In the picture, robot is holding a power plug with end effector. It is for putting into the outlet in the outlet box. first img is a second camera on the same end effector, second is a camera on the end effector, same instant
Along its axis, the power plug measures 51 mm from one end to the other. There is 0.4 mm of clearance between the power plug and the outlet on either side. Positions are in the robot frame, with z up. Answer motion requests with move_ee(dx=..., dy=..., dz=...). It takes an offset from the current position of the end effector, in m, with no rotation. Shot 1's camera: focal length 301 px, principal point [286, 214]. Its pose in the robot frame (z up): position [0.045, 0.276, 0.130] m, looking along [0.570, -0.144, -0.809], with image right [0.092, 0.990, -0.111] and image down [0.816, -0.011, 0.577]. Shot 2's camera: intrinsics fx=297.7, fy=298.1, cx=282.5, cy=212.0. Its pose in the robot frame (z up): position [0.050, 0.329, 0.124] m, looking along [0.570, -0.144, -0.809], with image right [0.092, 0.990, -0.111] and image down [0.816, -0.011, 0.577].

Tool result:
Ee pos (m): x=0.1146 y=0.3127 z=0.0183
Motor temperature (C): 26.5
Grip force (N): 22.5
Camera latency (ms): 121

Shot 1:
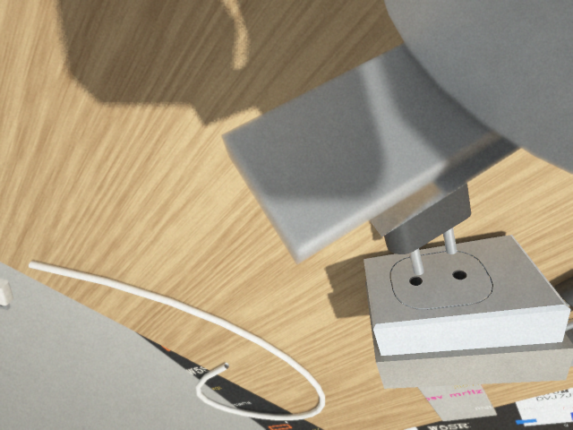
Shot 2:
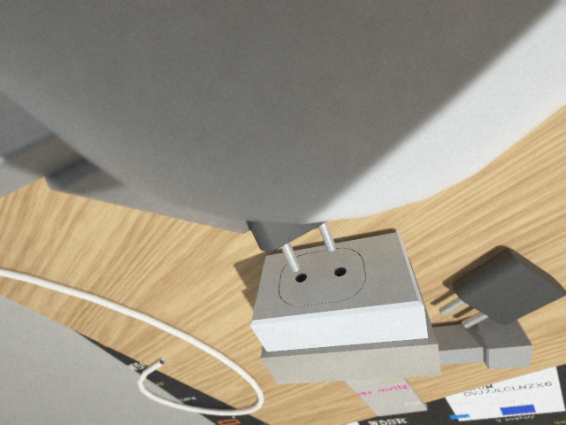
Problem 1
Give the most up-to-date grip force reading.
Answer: 22.5 N
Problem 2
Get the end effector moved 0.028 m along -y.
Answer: move_ee(dx=0.0000, dy=-0.0280, dz=0.0000)
